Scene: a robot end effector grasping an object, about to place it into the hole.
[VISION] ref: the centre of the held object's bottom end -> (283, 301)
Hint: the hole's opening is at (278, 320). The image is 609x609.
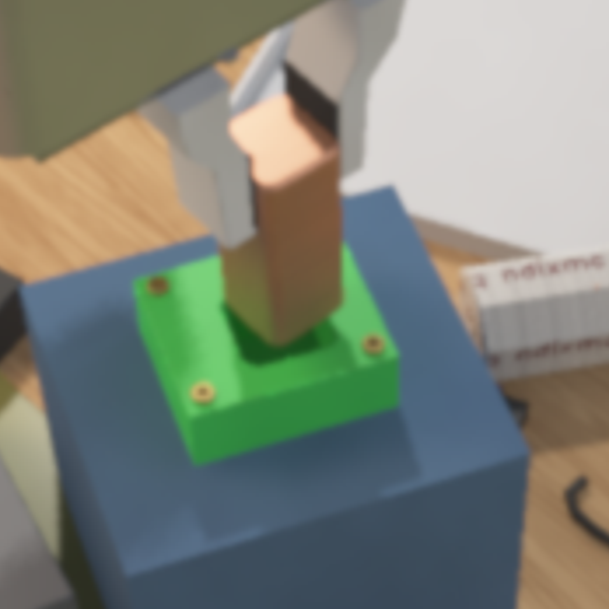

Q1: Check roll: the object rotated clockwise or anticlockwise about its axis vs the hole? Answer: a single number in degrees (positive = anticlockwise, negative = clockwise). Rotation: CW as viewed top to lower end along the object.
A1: 19
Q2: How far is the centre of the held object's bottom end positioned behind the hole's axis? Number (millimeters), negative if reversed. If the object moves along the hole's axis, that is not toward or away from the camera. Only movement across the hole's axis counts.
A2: 1.0
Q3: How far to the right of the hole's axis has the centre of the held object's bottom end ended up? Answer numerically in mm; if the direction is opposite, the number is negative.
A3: 1.8
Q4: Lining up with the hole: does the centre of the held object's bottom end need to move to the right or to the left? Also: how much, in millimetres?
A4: 1.8 mm left
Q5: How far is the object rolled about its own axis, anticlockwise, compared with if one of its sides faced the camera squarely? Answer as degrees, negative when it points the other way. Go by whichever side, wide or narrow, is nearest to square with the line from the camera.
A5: 36
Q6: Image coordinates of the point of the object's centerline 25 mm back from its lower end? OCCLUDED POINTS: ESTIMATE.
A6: (280, 237)
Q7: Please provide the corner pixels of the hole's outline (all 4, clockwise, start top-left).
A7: (217, 298), (307, 273), (340, 342), (247, 369)
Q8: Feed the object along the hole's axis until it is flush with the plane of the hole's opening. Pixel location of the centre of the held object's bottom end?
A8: (284, 317)
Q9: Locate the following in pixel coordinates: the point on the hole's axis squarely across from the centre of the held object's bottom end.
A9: (277, 304)
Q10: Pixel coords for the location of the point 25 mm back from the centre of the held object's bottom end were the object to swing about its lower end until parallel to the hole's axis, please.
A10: (280, 237)
